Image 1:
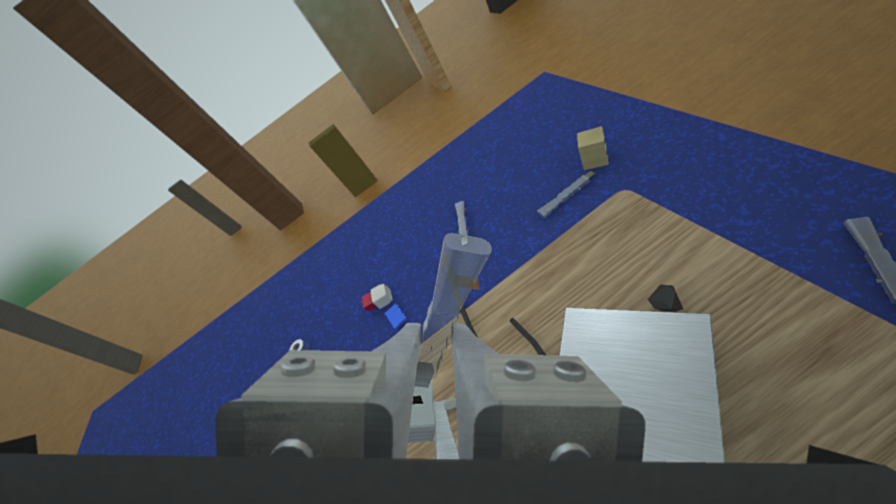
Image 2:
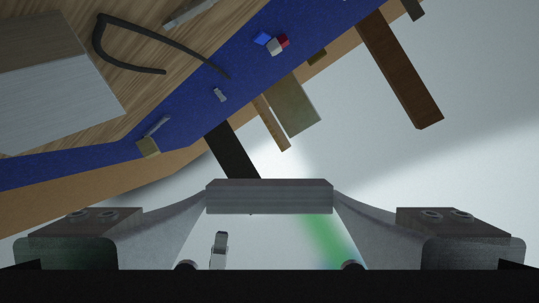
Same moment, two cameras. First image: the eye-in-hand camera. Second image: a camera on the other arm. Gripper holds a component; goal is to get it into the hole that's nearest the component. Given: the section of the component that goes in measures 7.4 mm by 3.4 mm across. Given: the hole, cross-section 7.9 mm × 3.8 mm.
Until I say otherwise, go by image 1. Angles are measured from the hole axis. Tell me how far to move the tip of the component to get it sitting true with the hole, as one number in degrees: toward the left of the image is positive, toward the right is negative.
-9°
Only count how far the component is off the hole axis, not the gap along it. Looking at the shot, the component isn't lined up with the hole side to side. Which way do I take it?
Left
